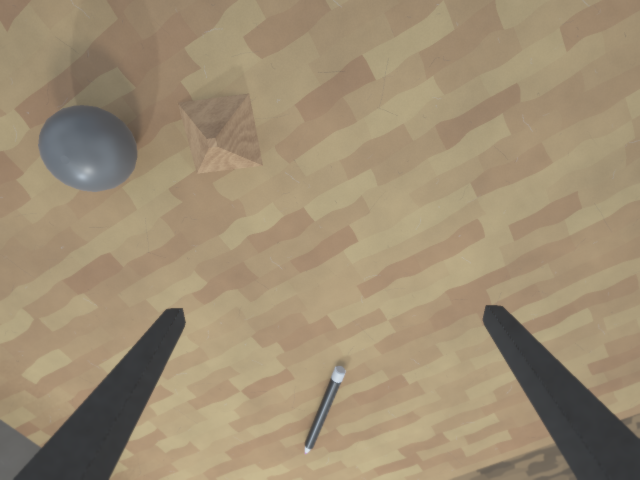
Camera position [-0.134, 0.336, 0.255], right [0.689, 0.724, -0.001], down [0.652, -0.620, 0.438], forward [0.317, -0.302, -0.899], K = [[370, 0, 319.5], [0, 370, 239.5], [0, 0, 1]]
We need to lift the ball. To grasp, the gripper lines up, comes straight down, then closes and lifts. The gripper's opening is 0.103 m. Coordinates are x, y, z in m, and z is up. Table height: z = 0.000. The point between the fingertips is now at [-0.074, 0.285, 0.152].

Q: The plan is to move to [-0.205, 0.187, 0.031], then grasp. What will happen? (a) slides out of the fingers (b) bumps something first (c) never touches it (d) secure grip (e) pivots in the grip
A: d

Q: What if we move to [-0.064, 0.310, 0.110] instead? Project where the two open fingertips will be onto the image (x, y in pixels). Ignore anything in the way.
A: [268, 236] and [506, 234]

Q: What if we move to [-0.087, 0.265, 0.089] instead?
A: [180, 244] and [385, 242]
